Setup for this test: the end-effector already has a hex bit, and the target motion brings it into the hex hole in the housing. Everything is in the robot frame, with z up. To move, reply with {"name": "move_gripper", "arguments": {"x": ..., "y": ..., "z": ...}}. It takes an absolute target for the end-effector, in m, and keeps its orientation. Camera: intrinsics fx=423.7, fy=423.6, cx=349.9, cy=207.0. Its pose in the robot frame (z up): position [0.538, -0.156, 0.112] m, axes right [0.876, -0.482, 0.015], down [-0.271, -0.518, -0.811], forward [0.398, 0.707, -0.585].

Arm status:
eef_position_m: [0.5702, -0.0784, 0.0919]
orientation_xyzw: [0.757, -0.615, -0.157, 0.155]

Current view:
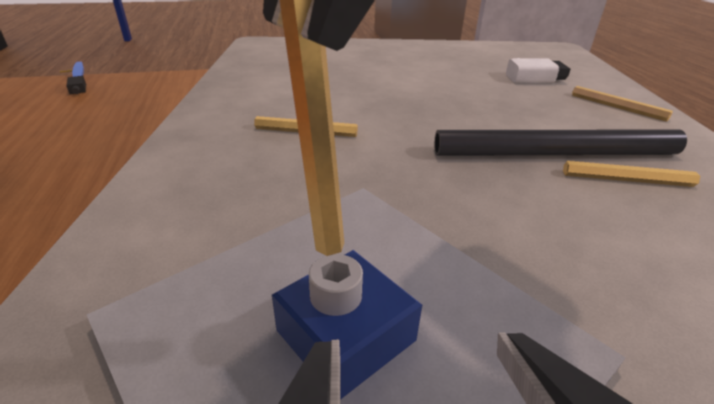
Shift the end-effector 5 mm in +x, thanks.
{"name": "move_gripper", "arguments": {"x": 0.5752, "y": -0.0784, "z": 0.0919}}
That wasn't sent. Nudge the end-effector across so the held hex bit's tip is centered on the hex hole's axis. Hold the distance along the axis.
{"name": "move_gripper", "arguments": {"x": 0.5718, "y": -0.0781, "z": 0.0919}}
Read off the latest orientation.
[0.757, -0.615, -0.157, 0.155]
